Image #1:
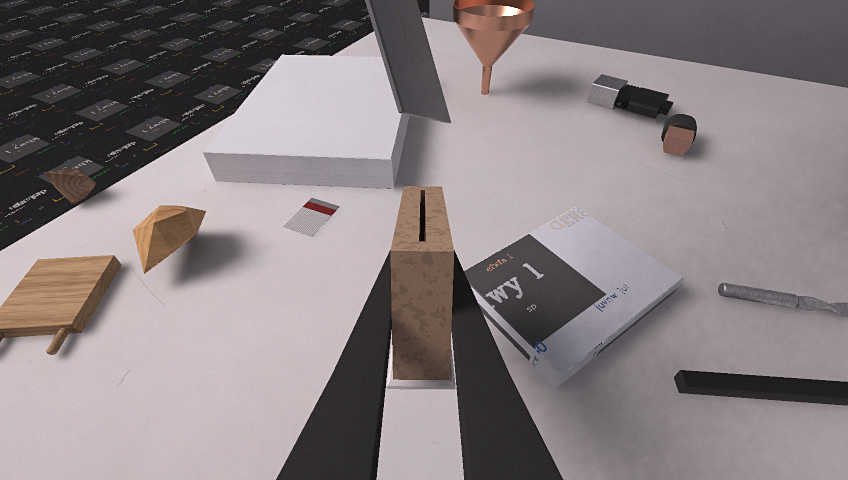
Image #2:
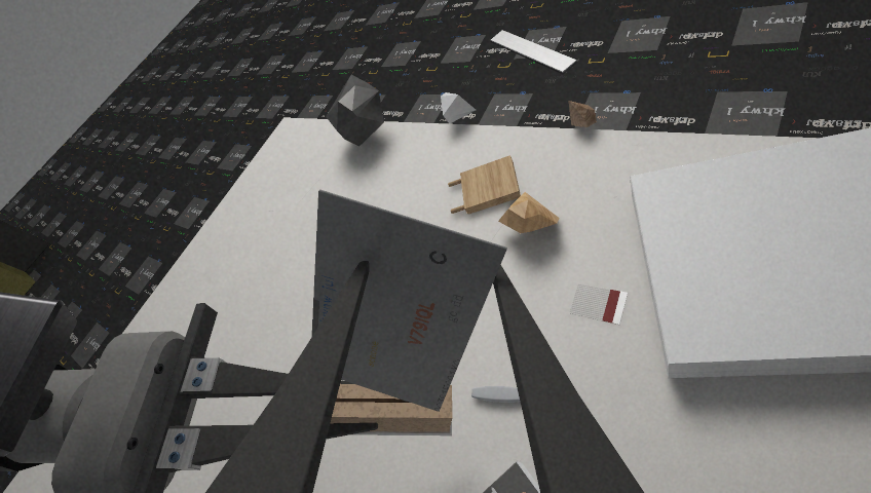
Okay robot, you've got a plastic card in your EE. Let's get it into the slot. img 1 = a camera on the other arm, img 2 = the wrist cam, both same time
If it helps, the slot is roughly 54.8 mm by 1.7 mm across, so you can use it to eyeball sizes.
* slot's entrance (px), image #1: [422, 210]
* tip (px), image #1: [430, 119]
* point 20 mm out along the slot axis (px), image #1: [423, 143]
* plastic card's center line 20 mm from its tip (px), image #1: [410, 48]
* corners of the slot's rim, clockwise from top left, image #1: [420, 190], [425, 190], [425, 240], [419, 240]
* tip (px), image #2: [374, 389]
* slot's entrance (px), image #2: [377, 400]
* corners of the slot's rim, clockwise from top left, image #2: [318, 398], [436, 399], [436, 402], [318, 401]
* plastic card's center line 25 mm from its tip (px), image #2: [382, 352]
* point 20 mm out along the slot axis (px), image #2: [372, 388]
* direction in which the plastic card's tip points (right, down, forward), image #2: [-0.21, 0.75, 0.62]
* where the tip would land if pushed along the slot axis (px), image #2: [380, 405]
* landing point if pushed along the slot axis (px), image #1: [429, 209]
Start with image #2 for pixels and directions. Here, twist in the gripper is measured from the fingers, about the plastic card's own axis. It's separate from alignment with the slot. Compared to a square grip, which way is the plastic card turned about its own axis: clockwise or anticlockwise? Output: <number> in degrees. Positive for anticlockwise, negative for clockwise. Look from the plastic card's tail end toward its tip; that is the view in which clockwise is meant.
-13
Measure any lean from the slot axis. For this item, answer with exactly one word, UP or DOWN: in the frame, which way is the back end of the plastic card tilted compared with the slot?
UP
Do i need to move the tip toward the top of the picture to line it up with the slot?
yes
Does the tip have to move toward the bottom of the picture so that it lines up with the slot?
no
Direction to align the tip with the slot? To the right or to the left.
left
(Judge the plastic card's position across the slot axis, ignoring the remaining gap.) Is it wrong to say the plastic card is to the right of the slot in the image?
No
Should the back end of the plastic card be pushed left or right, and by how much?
Left, 11°
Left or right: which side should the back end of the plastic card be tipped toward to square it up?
Left
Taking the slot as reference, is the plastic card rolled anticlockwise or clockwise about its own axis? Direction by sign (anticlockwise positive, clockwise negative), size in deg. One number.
-14
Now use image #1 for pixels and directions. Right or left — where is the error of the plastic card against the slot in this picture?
Right
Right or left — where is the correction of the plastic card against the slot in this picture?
Left
